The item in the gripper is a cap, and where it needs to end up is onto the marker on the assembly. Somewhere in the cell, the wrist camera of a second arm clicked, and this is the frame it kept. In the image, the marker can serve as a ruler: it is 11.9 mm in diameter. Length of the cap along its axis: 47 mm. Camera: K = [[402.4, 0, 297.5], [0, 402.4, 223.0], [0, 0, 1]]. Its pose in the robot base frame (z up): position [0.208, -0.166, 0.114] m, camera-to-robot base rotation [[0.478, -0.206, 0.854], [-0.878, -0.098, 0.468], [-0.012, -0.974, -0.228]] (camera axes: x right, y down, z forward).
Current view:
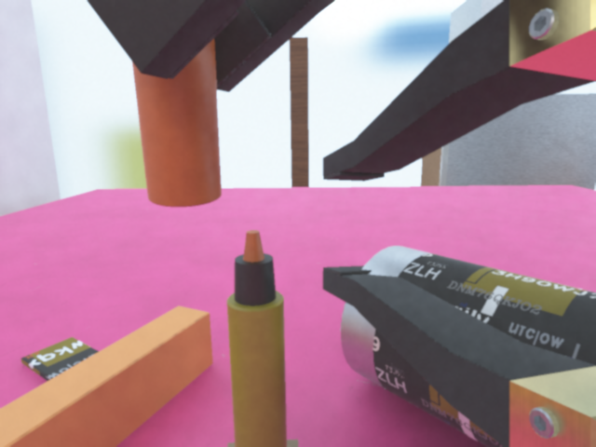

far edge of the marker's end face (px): (252, 230)
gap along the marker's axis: 11.5 mm
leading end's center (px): (185, 196)
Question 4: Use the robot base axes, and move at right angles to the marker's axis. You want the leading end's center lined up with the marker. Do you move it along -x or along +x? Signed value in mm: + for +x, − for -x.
+15.7
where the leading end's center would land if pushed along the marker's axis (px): (189, 242)
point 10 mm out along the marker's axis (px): (251, 195)
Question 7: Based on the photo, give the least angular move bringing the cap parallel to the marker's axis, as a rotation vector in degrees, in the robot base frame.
[-5, 6, 0]
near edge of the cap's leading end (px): (183, 207)
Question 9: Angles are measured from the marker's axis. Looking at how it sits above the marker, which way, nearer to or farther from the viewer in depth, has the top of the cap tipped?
Toward the viewer
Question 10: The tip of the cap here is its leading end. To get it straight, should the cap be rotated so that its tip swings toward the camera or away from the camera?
Toward the camera
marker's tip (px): (252, 231)
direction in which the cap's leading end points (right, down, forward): [-0.02, 0.93, 0.36]
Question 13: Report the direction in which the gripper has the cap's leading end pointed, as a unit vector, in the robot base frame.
[0.10, 0.09, -0.99]
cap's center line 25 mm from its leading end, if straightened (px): (177, 88)
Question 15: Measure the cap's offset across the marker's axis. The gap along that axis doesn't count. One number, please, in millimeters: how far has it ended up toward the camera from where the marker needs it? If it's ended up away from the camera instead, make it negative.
+6.8 mm
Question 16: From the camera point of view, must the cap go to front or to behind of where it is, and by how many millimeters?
To behind, 6.8 mm
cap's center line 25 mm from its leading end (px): (176, 87)
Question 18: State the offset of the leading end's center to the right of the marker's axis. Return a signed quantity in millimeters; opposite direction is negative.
-16.4
